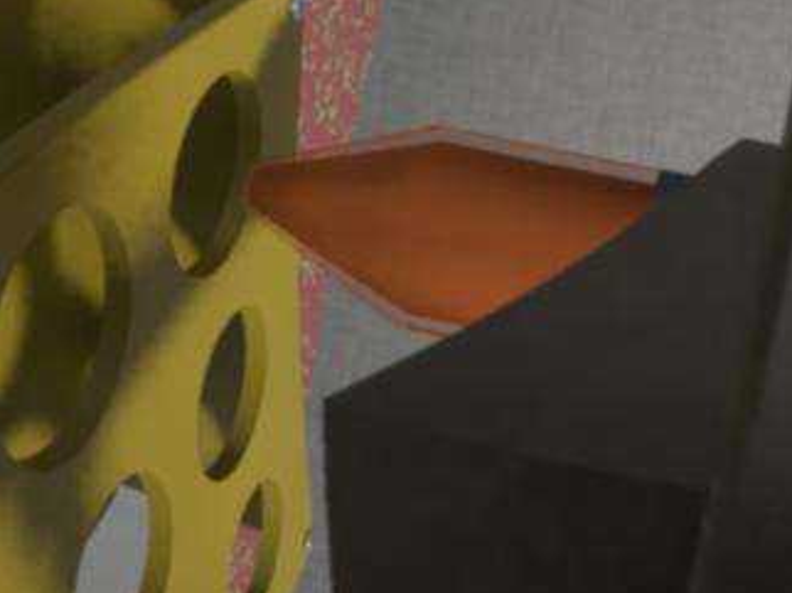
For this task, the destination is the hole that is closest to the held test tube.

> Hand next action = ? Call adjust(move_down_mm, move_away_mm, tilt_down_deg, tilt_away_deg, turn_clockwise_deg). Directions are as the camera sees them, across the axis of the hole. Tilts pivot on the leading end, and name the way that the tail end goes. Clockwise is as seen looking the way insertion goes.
adjust(-0.3, 0.6, 0, 0, 0)
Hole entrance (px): [219, 175]
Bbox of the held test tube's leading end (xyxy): [241, 161, 262, 210]
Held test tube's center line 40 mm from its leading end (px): [531, 250]
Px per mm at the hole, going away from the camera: 2.8
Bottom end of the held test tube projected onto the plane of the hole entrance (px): [217, 177]
